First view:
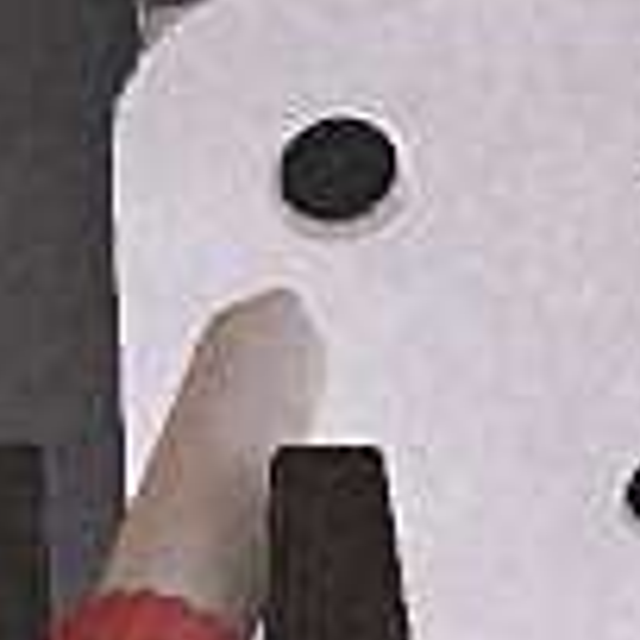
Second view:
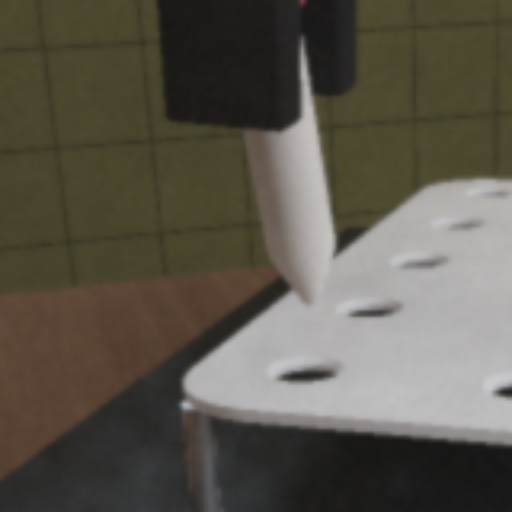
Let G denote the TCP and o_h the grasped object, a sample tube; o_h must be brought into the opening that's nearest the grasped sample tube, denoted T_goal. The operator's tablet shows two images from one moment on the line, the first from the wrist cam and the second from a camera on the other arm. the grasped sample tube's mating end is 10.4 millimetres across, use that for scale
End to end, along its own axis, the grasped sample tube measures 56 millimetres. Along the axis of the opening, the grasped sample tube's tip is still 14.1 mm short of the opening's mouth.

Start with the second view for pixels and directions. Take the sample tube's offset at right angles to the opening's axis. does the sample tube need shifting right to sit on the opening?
no
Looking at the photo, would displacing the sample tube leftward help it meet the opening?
Yes
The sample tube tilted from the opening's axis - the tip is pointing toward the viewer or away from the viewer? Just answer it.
away
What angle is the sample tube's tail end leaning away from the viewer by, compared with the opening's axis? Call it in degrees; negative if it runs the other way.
-16
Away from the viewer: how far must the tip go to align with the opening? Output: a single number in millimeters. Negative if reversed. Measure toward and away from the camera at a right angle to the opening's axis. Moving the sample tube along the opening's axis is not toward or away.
8.0
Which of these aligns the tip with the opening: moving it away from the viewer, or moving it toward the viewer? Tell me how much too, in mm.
away, 8.0 mm
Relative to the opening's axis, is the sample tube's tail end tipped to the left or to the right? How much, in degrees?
left, 6°
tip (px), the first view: (283, 300)
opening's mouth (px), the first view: (340, 177)
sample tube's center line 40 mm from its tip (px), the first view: (179, 605)
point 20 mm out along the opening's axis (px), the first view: (381, 287)
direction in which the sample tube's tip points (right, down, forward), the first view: [0.21, -0.61, 0.77]
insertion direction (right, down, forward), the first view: [-0.08, -0.62, 0.78]
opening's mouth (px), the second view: (305, 369)
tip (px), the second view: (311, 300)
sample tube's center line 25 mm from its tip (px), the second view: (284, 154)
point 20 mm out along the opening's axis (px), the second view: (299, 251)
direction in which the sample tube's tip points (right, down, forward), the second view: [0.12, 0.76, 0.64]
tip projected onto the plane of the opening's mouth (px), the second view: (315, 384)
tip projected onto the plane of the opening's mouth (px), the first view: (262, 223)
